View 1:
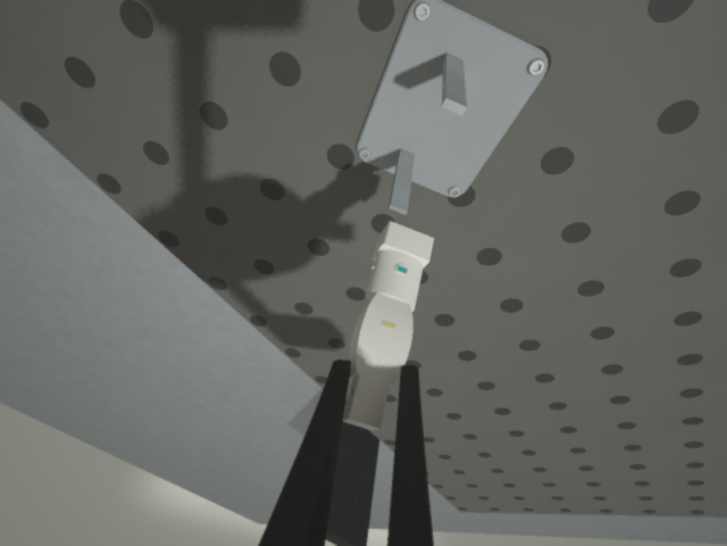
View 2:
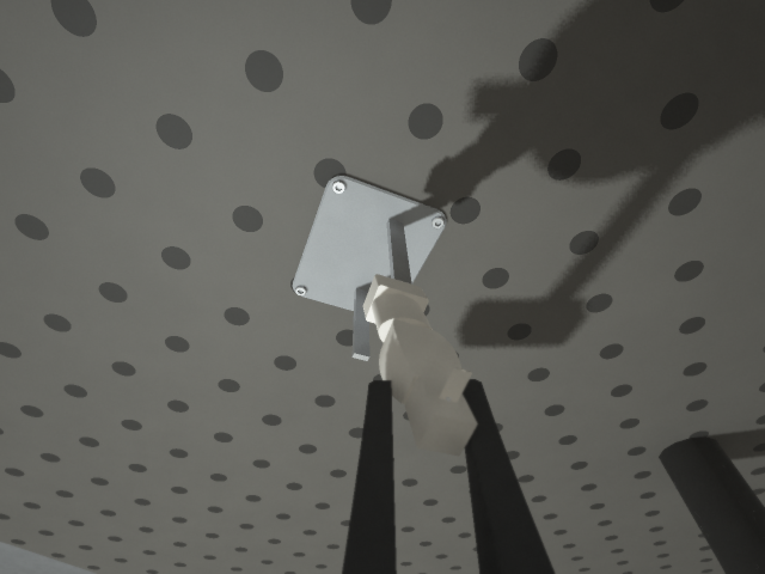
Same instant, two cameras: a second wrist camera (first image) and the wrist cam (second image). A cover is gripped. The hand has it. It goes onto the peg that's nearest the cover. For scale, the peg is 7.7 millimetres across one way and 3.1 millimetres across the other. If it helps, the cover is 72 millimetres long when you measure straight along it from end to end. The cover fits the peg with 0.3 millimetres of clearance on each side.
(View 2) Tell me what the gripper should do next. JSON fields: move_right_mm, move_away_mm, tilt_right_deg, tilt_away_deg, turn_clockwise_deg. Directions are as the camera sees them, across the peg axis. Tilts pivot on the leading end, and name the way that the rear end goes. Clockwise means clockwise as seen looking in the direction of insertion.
{"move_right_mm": 4.0, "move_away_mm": 4.1, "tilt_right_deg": -8, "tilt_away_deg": 15, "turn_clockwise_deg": 0}
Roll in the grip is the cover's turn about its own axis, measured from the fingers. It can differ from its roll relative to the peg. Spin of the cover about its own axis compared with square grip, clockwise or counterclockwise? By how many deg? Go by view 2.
clockwise, 22°
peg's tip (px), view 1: x=397, y=211
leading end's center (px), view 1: x=405, y=237
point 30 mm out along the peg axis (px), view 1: x=389, y=260
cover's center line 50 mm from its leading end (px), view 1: x=376, y=357
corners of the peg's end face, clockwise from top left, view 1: x=390, y=204, x=407, y=211, x=404, y=217, x=387, y=210
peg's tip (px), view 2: x=401, y=284
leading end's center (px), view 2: x=392, y=297
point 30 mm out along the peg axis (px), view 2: x=407, y=337
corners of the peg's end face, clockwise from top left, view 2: x=394, y=278, x=411, y=284, x=408, y=289, x=391, y=284
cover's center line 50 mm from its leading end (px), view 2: x=423, y=375
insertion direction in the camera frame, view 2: [-0.02, -0.63, 0.77]
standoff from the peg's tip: 13 mm
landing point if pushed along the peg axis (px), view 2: x=390, y=277
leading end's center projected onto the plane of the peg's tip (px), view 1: x=407, y=218
